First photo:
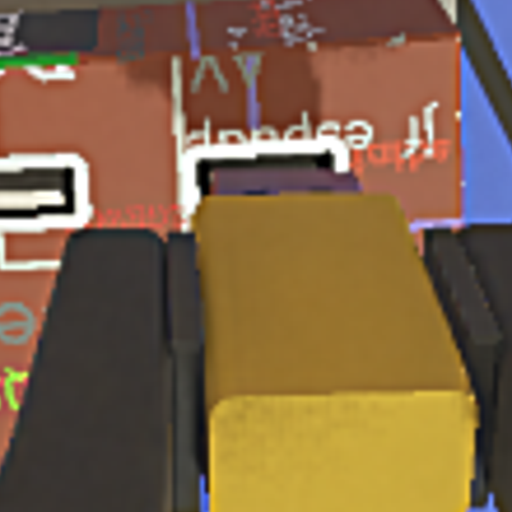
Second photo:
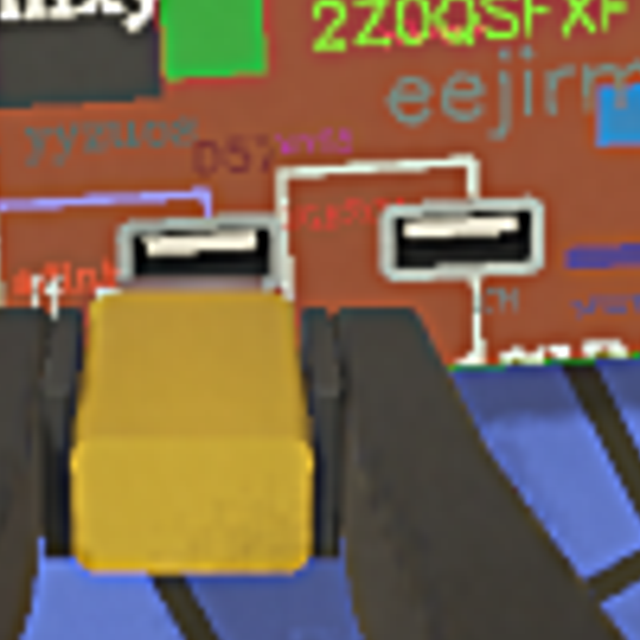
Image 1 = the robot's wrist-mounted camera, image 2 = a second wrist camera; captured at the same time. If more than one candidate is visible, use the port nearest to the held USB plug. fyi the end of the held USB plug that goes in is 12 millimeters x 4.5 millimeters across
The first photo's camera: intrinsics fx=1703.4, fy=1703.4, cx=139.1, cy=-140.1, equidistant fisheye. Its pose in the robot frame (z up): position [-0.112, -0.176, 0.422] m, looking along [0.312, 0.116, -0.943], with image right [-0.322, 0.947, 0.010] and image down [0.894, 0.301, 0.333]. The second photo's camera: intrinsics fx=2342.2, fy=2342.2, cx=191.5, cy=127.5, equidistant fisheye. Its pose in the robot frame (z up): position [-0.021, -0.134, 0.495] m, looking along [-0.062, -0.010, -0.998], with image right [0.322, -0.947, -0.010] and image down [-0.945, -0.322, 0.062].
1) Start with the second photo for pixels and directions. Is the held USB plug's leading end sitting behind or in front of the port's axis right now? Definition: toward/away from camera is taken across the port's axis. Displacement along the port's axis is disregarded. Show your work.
The second photo: tip at [192, 304], port at [201, 255]
The first photo: tip at [282, 194], port at [265, 179]
Let g be the gap along the axis, d the offset away from the second photo's camera, and s the offset to the right in the second photo
s ≈ -0.8 mm
In the second photo it looks 4.1 mm out along the axis: 0.28 g + 0.96 d + 0.01 s = 4.1
In the first photo it looks 1.5 mm out along the axis: 0.36 g - 0.91 d - 0.18 s = 1.5
Solving: g = 8.4 mm, d = 1.8 mm
So: behind
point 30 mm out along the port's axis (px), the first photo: [294, 325]
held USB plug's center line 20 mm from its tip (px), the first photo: [304, 293]
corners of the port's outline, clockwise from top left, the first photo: [194, 158], [333, 149], [335, 199], [197, 208]
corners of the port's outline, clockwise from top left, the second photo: [129, 233], [269, 225], [272, 277], [133, 286]
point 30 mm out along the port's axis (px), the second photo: [202, 366]
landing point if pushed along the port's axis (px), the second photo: [192, 275]
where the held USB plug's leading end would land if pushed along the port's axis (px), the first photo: [275, 159]
